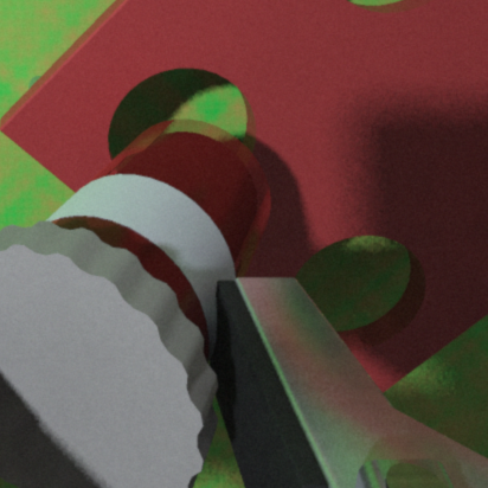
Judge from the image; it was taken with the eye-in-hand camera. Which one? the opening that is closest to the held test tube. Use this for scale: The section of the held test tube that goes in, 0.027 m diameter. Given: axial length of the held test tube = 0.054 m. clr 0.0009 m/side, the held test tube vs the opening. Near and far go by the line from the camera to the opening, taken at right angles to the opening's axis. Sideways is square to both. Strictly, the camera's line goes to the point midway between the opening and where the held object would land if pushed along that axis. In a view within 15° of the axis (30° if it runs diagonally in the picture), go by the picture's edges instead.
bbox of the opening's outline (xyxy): [108, 68, 255, 203]
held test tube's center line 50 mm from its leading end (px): [67, 365]
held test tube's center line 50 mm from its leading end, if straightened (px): [300, 425]

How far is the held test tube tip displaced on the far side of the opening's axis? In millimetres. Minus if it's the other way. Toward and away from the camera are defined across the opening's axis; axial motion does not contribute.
+4.5

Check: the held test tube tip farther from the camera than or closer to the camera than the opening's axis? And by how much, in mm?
farther, 4.5 mm
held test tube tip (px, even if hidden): [193, 188]
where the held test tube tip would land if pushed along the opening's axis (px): [181, 161]
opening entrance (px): [181, 138]

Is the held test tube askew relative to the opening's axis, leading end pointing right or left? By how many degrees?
right, 25°

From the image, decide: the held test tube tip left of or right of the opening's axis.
left

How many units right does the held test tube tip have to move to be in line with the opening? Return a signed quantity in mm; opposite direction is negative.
+2.0

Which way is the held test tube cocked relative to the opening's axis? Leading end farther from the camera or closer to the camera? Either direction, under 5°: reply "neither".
farther

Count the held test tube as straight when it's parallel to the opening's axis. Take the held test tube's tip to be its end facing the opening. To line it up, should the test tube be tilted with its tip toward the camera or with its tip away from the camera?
Tilt it 16° with its tip toward the camera.
